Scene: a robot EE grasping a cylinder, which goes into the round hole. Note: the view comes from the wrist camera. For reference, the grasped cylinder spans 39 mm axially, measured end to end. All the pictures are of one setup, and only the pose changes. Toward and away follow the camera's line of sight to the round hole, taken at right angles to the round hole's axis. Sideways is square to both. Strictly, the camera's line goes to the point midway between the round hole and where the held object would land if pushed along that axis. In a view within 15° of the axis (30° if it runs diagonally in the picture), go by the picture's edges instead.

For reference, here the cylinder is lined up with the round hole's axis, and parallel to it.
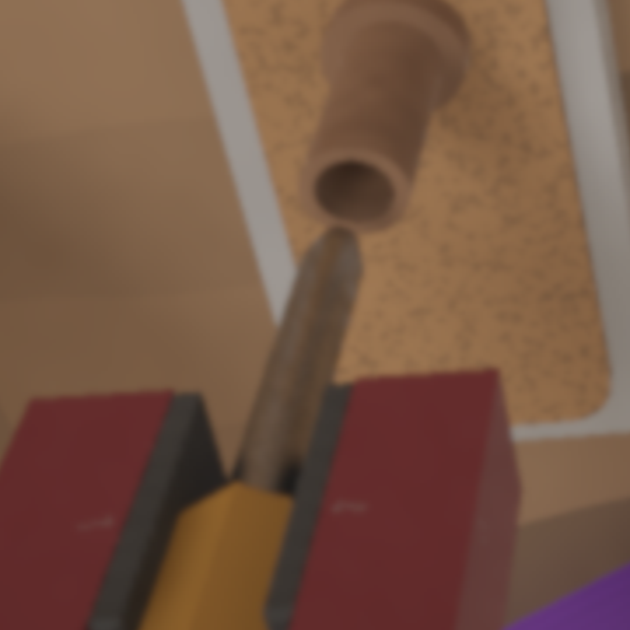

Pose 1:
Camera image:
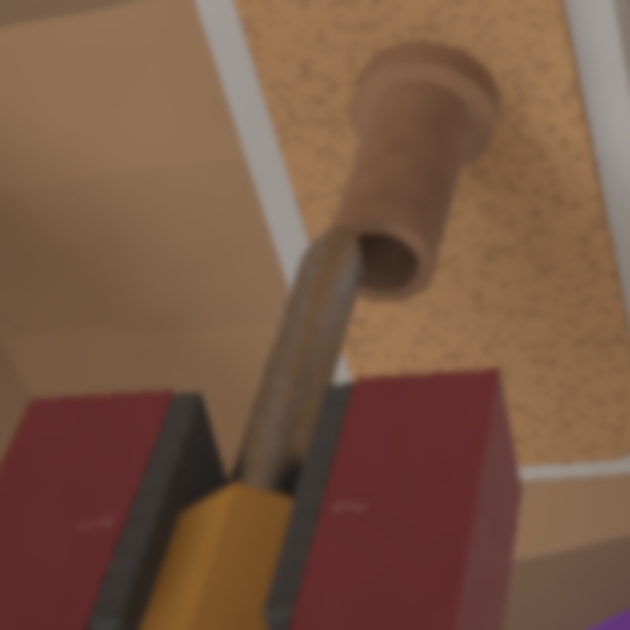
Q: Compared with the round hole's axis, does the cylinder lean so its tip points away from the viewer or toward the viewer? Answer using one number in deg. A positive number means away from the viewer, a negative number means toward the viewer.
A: +3

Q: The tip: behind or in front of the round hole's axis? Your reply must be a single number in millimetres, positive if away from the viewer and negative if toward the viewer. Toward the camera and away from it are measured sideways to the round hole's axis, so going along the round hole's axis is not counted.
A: -3.5

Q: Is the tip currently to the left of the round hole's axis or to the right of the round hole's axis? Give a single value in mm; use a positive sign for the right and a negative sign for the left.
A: -3.5
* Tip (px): (339, 240)

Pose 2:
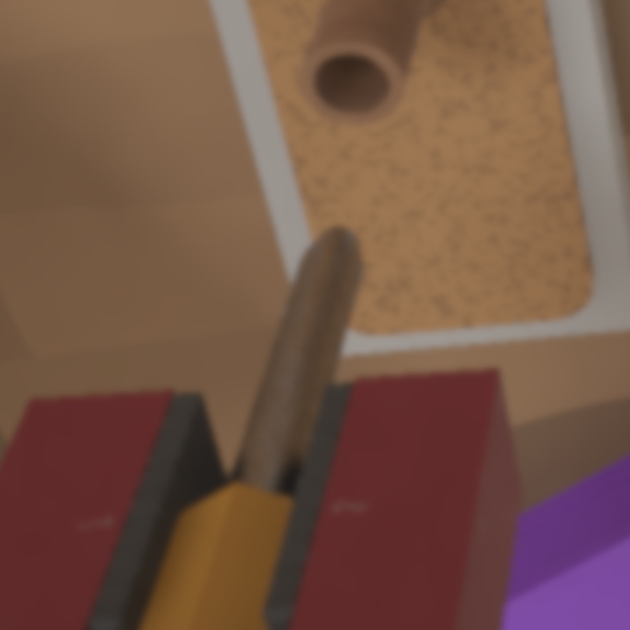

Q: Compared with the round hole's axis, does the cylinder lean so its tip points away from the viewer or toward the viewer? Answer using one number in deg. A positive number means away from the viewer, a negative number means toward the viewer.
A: 0

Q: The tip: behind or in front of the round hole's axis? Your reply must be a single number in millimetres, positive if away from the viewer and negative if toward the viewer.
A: +0.8

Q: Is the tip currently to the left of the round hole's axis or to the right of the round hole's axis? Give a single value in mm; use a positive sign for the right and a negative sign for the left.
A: +2.6
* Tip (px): (339, 240)

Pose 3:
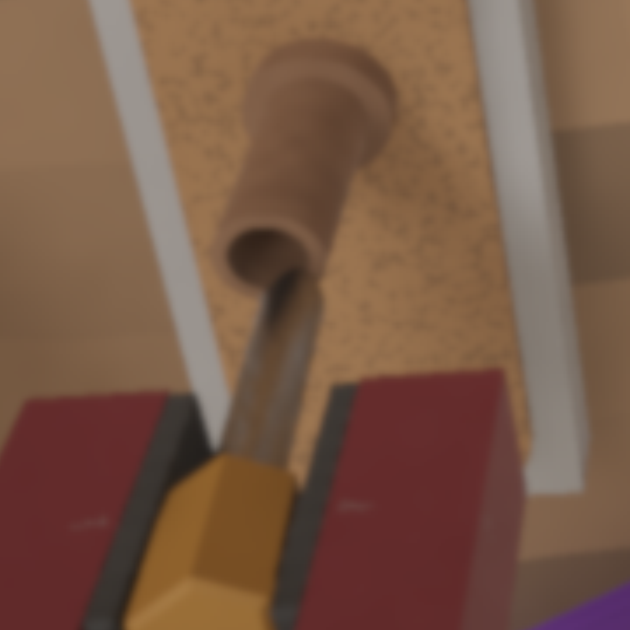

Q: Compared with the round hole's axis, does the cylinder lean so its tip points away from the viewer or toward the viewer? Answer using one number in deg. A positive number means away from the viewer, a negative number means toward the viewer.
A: +13

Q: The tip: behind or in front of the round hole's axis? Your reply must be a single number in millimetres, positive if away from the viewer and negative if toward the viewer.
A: +1.3

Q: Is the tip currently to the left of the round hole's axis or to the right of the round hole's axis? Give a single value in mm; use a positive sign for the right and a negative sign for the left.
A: +2.8
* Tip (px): (298, 284)

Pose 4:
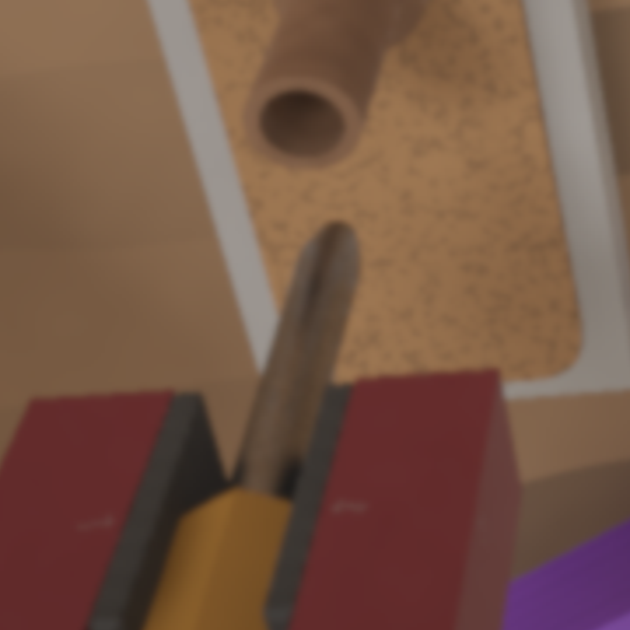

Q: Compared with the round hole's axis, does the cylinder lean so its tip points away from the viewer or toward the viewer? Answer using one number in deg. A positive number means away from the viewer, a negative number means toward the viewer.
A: -2

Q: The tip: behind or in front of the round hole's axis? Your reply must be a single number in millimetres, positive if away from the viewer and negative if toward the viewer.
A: +8.3

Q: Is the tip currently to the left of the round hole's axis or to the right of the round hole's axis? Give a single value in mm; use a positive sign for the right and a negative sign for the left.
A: +5.2
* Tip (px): (337, 234)

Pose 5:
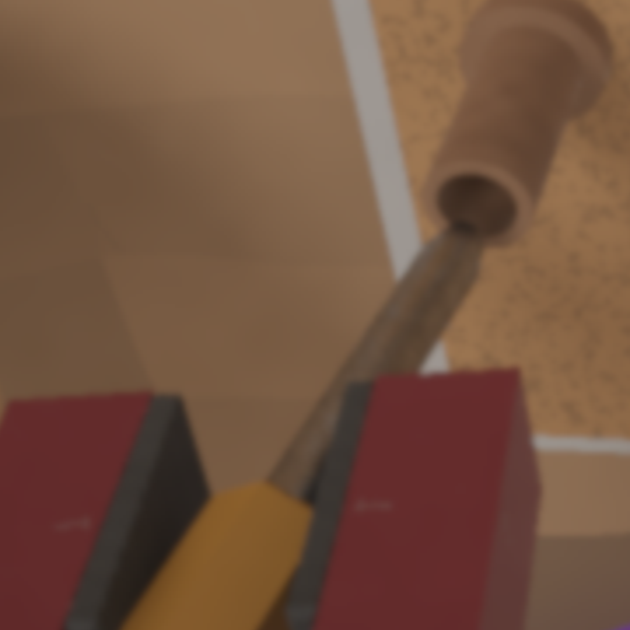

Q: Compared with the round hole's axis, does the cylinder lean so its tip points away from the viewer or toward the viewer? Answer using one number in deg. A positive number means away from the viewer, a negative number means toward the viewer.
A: -5

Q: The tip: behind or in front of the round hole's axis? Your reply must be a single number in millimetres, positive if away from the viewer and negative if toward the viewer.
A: +1.3
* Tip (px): (467, 235)

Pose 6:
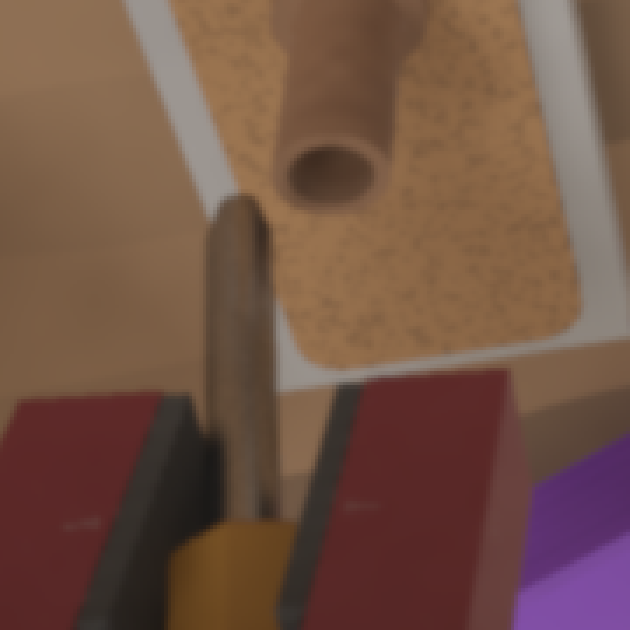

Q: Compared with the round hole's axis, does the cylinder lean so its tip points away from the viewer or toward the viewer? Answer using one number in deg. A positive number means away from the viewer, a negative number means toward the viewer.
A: -6

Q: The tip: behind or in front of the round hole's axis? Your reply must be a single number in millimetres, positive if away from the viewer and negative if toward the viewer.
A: +2.7

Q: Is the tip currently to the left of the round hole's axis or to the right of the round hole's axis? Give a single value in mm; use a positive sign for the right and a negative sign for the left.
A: -6.6
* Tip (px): (238, 204)

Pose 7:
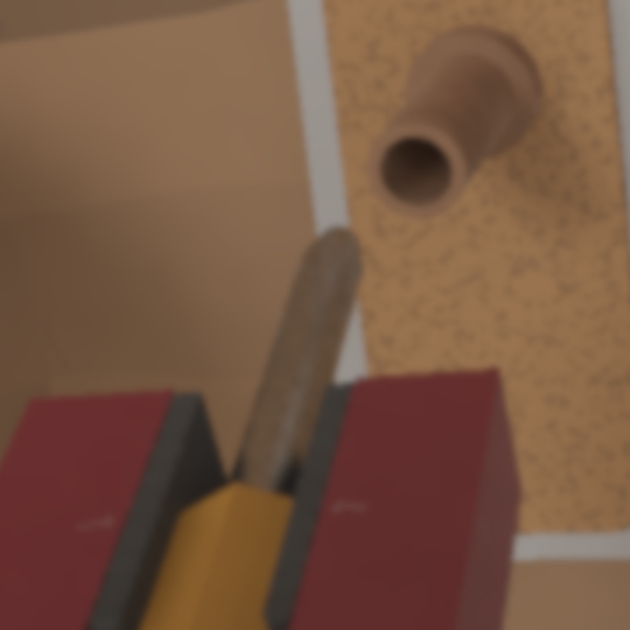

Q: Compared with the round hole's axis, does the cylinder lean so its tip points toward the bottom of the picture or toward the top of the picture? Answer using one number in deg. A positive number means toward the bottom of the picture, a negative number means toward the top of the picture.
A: -16

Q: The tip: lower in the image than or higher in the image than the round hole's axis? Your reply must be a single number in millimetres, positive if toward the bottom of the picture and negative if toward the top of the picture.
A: -2.3

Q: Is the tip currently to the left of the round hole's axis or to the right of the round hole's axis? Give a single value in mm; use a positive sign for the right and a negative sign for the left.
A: -0.4
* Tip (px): (339, 240)
